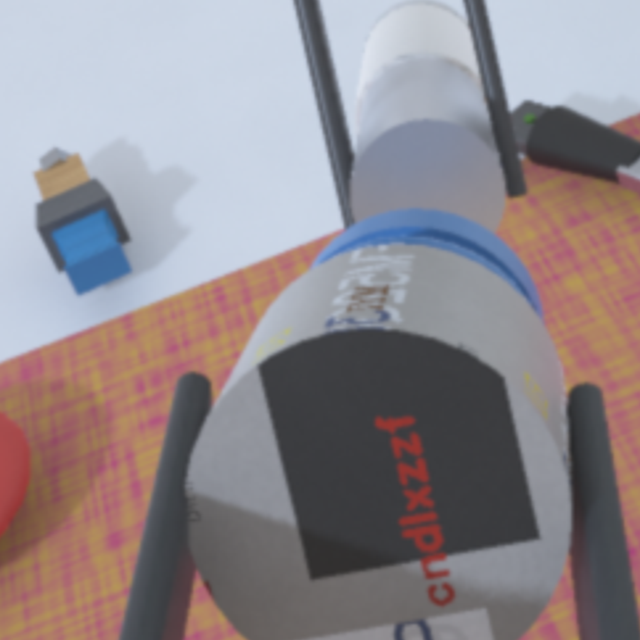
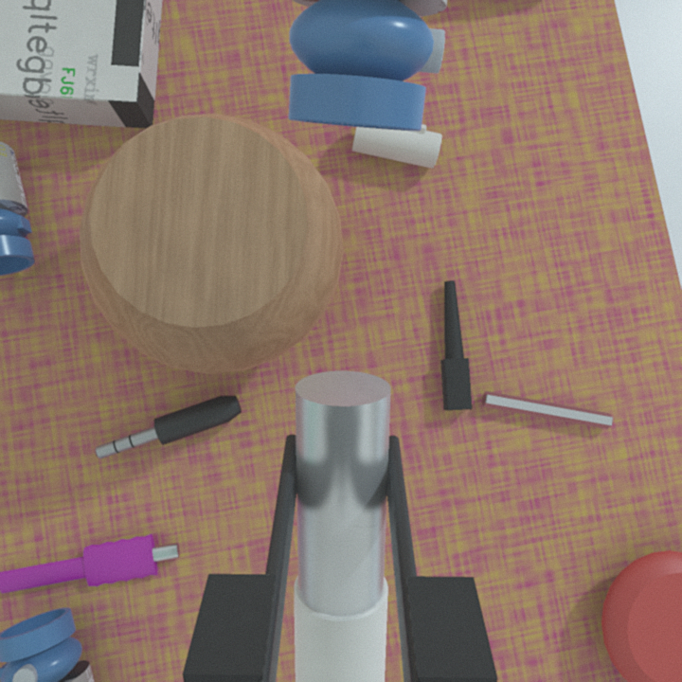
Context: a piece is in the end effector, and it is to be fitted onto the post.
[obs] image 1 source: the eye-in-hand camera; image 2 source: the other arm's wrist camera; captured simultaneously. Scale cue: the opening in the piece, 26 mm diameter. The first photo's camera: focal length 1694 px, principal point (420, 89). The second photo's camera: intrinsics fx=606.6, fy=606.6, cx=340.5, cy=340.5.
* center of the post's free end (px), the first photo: (427, 195)
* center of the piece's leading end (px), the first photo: (419, 329)
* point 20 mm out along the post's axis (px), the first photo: (429, 227)
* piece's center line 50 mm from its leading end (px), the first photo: (380, 495)
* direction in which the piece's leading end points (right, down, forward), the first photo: [0.07, -0.17, 0.98]
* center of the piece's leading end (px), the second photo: (354, 125)
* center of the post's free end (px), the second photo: (342, 387)
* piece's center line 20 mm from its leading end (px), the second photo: (362, 28)
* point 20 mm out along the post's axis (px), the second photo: (343, 312)
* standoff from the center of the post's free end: 63.7 mm
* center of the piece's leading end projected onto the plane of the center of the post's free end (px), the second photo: (350, 386)
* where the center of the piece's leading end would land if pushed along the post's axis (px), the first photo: (416, 203)
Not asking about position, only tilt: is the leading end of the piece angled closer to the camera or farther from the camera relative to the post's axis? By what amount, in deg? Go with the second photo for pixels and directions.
farther, 1.3 degrees
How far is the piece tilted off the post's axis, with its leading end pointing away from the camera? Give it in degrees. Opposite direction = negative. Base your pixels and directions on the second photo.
1.3
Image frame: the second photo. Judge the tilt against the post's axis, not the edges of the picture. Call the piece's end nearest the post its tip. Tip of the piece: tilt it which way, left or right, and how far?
4.2° to the right
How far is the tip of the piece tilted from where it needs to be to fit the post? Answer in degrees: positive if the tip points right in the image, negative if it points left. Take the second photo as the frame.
-4.2°
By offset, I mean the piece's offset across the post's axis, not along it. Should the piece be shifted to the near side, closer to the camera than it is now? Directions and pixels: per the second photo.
Yes
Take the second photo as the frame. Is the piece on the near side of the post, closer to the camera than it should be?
No
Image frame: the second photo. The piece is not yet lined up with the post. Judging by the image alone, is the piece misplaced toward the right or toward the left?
Toward the right
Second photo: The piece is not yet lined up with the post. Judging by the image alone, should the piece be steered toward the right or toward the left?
Toward the left
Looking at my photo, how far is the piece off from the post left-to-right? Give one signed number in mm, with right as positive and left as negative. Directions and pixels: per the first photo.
-1.8 mm
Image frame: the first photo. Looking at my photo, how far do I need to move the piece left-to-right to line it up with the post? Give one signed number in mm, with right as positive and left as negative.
+1.8 mm
